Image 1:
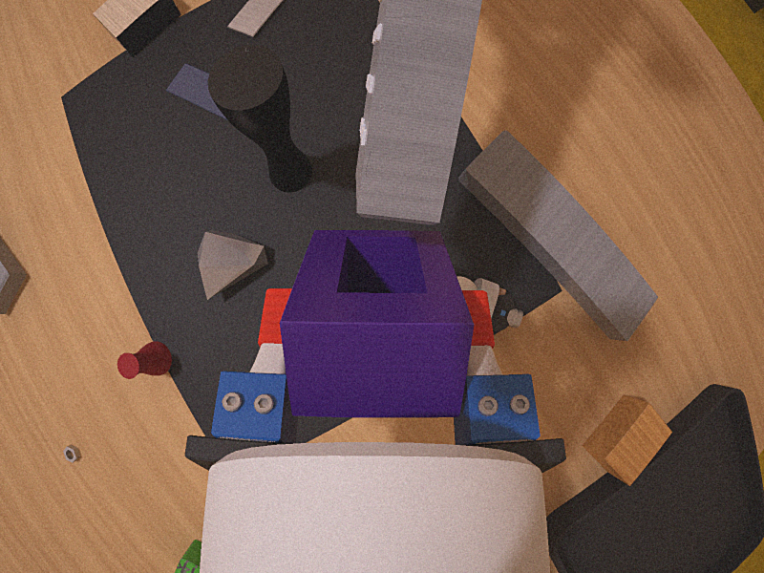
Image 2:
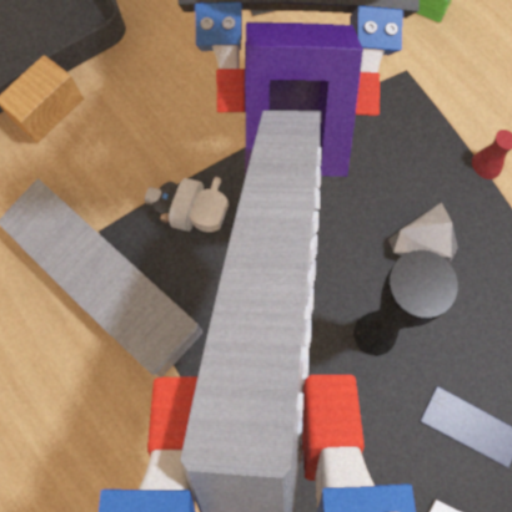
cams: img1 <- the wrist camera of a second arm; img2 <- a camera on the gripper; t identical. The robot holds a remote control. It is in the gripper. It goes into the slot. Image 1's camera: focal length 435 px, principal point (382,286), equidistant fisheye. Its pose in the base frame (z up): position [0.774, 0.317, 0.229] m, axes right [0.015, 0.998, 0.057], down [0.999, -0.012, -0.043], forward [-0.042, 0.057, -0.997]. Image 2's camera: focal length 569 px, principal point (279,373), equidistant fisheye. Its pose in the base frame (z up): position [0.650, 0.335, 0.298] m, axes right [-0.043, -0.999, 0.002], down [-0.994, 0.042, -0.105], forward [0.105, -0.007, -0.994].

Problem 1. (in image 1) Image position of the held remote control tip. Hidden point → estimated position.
(391,199)
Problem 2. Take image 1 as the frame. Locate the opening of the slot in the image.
(381,260)
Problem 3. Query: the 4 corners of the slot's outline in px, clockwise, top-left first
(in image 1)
(347,236), (415,237), (427,293), (336,292)
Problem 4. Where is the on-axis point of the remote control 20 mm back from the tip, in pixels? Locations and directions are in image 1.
(403,124)
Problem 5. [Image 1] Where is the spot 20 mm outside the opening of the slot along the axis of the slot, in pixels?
(382,188)
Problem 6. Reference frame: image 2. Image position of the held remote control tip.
(292,152)
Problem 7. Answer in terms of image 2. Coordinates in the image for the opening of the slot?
(296,123)
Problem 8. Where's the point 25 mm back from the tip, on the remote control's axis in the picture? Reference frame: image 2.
(287,191)
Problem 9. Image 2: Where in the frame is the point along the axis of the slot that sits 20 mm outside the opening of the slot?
(300,150)
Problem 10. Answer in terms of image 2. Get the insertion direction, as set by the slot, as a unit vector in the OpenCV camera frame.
[-0.04, -0.81, 0.59]
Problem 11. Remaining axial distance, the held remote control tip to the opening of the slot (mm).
16.3 mm
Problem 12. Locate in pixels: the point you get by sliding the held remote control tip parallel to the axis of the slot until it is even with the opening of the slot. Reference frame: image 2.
(290,130)
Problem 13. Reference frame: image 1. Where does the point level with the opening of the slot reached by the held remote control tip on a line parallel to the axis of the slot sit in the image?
(390,256)
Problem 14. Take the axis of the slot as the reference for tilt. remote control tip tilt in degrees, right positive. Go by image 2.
7
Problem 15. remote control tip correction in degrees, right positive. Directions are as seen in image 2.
-7
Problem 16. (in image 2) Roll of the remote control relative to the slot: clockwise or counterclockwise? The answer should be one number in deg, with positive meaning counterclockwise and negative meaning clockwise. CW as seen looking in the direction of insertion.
3
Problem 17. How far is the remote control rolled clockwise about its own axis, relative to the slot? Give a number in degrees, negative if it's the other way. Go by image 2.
-3
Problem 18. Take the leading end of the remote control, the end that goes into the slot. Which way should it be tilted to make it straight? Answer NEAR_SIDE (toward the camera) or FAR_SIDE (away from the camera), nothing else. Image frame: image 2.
NEAR_SIDE
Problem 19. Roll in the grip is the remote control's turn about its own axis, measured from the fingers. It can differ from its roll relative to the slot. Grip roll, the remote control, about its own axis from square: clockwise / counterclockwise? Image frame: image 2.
Counterclockwise
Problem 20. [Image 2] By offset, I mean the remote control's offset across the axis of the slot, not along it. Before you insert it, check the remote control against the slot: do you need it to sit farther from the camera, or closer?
Closer
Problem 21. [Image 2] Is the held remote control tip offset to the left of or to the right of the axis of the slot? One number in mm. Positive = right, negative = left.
-2.8
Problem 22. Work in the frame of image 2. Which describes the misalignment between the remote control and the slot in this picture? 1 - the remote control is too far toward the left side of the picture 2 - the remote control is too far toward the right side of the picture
1
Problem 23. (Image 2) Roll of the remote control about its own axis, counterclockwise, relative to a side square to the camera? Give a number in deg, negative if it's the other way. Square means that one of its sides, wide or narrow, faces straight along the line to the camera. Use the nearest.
8
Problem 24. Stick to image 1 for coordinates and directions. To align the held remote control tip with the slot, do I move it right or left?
Left
